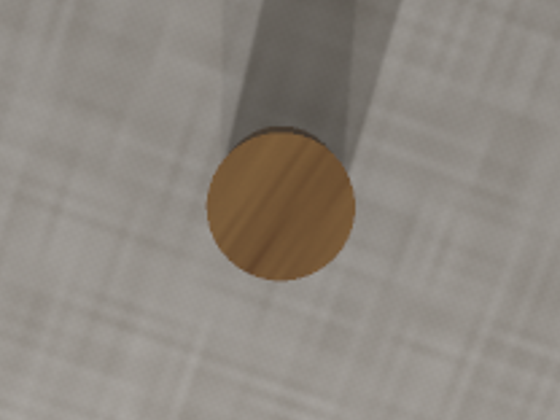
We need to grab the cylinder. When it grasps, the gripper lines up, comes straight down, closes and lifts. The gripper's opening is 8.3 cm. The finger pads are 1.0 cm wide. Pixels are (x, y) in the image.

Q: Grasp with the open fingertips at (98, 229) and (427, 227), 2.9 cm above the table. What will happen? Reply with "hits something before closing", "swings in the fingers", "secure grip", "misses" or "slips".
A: secure grip
